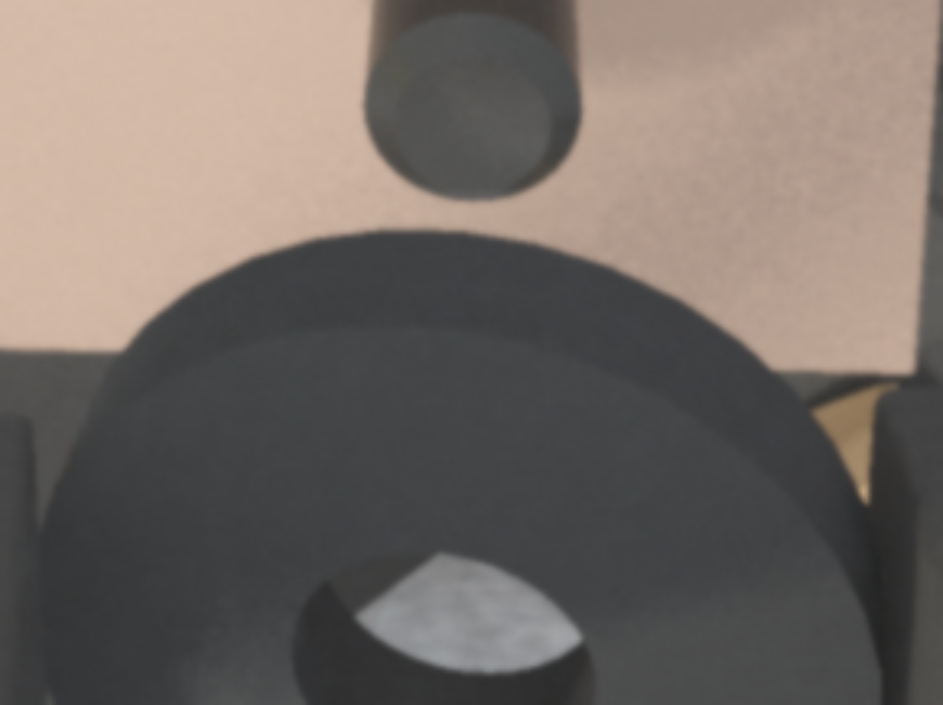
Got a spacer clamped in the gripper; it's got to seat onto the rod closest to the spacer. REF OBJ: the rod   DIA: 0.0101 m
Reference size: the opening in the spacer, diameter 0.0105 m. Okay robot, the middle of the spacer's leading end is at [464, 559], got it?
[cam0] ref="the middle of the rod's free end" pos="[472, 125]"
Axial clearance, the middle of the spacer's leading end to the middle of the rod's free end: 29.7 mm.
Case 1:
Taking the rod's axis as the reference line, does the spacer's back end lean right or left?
left
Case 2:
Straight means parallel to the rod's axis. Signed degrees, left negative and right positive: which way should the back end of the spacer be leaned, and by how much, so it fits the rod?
+7°
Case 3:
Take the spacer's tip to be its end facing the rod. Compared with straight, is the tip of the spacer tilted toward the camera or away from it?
The tip is tilted 3° toward the camera.
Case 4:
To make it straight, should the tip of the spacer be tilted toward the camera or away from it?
The tip should be tilted 3° away from the camera.
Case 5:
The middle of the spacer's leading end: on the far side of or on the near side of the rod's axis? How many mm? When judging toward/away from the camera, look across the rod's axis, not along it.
0.0 mm
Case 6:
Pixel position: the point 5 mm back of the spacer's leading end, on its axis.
[444, 661]
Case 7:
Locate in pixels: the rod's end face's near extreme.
[473, 57]
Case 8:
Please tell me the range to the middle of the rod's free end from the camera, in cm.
12.7 cm
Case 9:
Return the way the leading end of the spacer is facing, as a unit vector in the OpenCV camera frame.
[0.22, -0.43, 0.88]
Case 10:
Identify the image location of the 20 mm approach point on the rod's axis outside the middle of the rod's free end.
[468, 394]
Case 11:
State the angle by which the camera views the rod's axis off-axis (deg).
31
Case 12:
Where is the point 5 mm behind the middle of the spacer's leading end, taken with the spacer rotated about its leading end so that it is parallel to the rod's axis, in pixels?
[462, 657]
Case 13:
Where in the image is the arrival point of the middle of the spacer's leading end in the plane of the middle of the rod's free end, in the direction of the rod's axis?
[470, 125]
